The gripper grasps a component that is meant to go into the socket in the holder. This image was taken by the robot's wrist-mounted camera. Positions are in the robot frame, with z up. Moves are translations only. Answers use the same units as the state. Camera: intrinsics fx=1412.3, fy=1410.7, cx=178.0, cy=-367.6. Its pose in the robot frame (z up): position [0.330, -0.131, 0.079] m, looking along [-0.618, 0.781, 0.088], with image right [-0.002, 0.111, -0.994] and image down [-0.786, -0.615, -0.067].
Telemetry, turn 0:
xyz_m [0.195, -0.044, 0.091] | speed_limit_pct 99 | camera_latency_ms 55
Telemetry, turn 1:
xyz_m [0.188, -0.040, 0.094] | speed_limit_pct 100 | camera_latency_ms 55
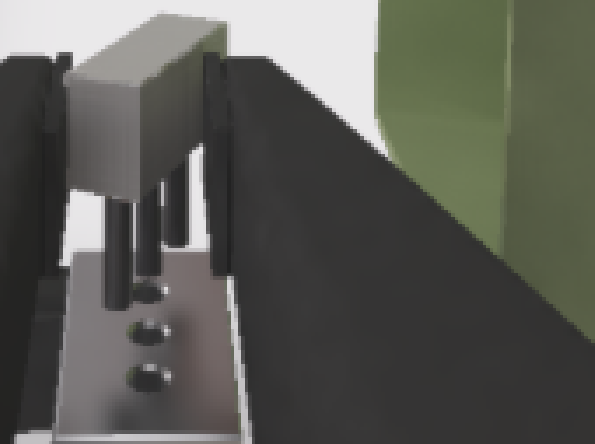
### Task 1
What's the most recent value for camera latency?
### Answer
55 ms
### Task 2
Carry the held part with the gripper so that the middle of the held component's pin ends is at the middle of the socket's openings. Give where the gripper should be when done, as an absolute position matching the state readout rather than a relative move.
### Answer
[0.185, -0.045, 0.093]
